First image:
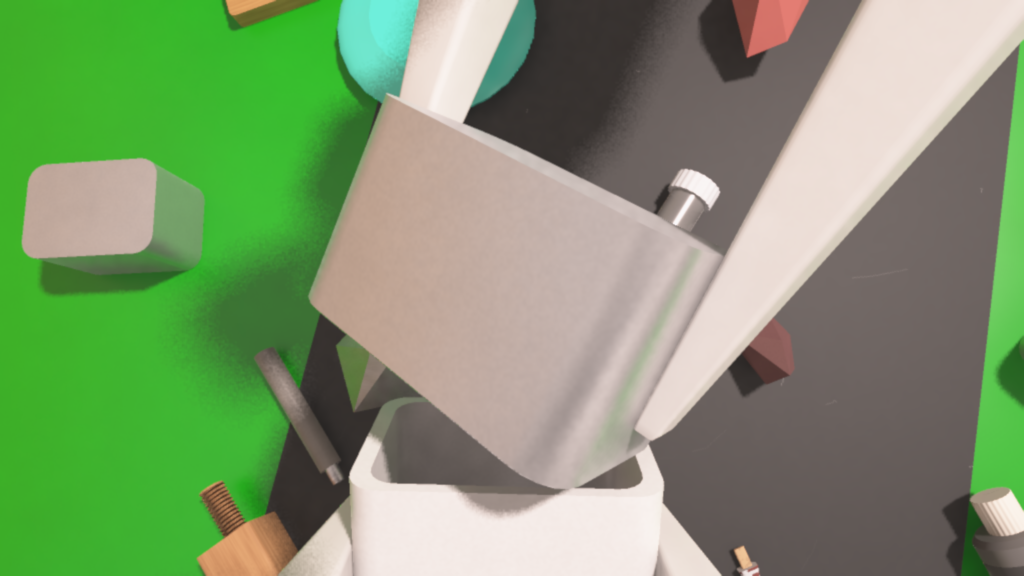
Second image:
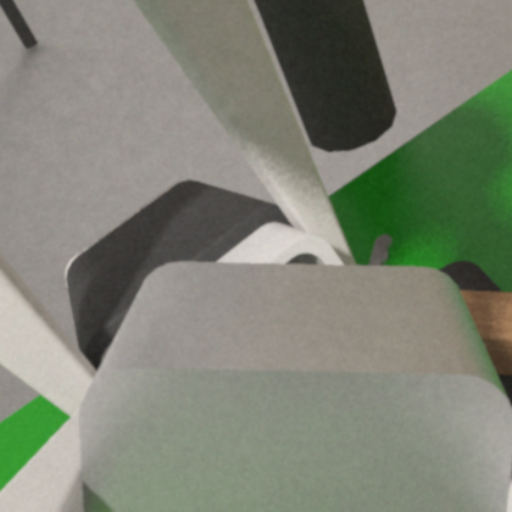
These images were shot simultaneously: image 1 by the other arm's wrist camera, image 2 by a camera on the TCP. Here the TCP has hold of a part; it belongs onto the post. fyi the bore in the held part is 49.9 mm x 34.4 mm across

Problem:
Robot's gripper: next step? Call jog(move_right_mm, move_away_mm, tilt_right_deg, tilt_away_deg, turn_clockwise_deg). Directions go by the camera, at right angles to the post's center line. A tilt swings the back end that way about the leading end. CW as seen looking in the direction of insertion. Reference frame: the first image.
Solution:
jog(4.9, 3.1, -23, 1, -35)

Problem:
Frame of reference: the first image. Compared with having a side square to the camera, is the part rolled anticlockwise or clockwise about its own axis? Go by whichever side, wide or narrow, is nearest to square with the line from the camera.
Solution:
Clockwise
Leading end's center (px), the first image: (480, 368)
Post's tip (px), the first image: (507, 439)
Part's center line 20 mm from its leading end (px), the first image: (531, 260)
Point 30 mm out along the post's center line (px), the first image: (511, 273)
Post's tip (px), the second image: (264, 376)
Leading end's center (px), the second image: (299, 369)
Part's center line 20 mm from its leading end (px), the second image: (297, 440)
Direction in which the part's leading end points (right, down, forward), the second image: [-0.01, -0.25, 0.97]
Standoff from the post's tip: 14.5 mm
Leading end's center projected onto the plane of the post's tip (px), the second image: (275, 347)
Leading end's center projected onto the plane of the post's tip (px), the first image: (479, 448)
